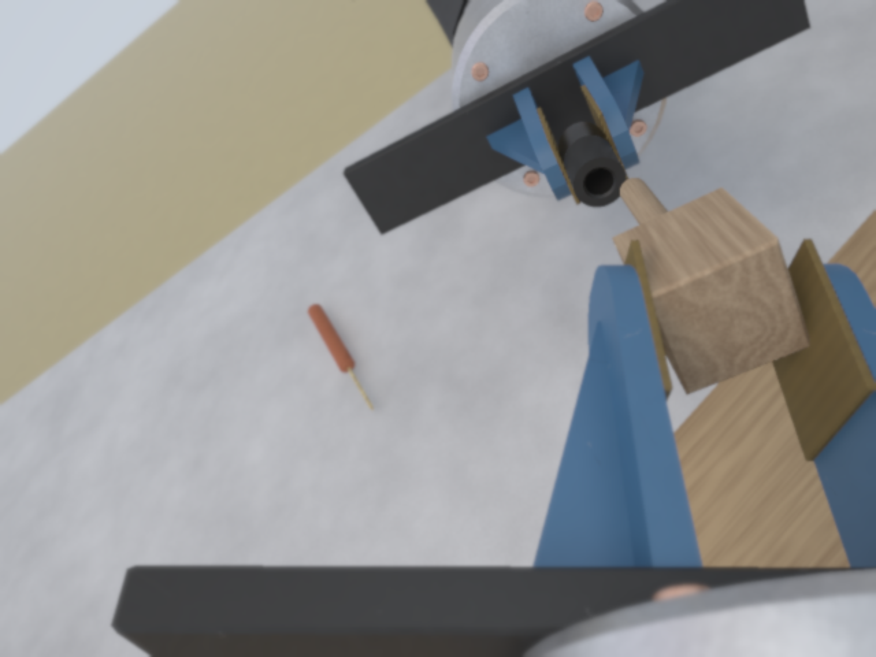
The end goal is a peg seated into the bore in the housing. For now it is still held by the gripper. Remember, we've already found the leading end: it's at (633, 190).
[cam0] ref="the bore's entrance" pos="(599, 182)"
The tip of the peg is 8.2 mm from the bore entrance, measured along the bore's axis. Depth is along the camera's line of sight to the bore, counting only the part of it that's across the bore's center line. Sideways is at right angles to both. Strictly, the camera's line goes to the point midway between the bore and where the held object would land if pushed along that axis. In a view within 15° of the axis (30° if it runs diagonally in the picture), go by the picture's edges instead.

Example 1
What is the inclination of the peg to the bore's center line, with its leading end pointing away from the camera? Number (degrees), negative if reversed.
3
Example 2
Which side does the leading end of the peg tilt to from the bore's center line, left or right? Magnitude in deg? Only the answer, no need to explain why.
Left, 2°
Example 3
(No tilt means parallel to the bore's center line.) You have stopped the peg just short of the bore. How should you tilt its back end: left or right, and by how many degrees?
Left, 2°
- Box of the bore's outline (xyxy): [585, 169, 614, 196]
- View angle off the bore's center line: 25°
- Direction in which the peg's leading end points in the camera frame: [0.01, -0.48, 0.88]
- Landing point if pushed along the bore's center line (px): (624, 175)
